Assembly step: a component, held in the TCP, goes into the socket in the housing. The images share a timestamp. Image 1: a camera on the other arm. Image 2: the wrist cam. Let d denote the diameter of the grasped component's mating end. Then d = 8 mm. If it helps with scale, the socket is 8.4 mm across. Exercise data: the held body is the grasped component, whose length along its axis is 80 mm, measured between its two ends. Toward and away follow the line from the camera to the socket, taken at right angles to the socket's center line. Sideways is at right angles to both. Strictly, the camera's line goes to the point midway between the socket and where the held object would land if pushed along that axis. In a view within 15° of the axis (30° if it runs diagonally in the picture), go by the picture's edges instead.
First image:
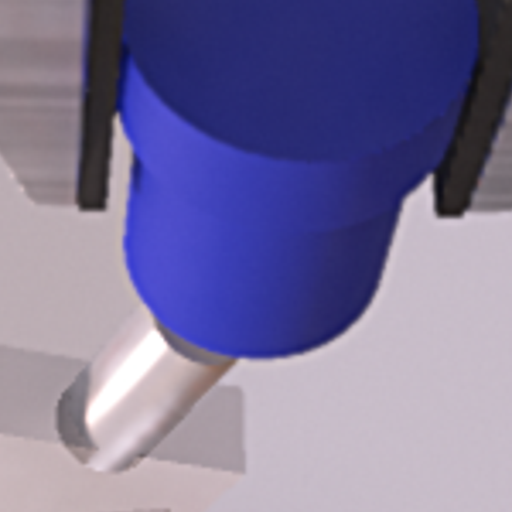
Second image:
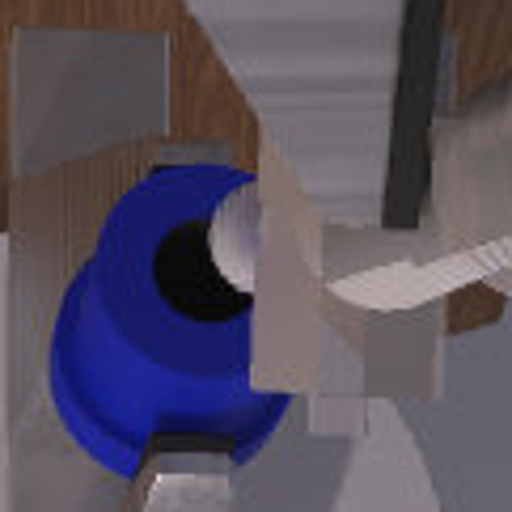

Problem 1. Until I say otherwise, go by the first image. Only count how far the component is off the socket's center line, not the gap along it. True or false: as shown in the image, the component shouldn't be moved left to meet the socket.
True

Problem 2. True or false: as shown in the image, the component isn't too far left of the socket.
False

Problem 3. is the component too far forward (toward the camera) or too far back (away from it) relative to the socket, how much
too far back, 2 mm

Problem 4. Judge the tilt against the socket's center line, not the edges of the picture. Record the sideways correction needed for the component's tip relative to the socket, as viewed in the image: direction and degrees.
Left, 19°

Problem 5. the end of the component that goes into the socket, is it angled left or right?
right

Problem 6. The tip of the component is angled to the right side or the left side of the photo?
It is angled to the right side.
